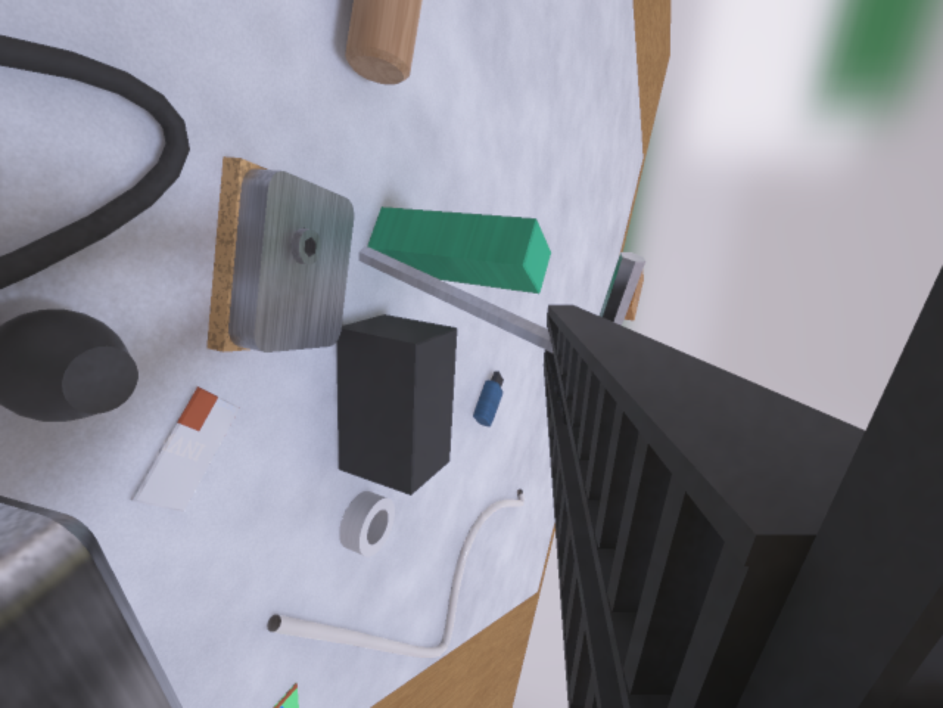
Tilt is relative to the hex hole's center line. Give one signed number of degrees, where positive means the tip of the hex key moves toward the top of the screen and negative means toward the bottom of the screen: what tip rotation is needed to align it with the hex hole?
-14

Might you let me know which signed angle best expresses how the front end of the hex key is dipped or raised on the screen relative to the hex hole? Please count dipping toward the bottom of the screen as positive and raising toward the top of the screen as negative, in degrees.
-14°

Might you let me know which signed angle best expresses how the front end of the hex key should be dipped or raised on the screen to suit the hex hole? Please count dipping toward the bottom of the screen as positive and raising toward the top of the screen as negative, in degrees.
+14°

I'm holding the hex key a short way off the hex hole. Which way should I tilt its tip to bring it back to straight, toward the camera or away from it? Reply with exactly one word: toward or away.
toward

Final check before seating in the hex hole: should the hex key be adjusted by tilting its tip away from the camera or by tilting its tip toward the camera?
It should be adjusted by tilting its tip 11° toward the camera.

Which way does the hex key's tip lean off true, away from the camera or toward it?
Away
